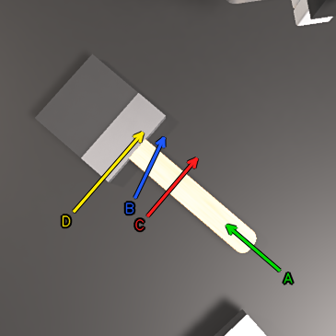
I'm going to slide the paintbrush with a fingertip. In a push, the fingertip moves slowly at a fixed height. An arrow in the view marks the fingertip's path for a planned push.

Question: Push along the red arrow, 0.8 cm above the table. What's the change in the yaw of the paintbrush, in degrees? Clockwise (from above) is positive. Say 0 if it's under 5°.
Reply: -29
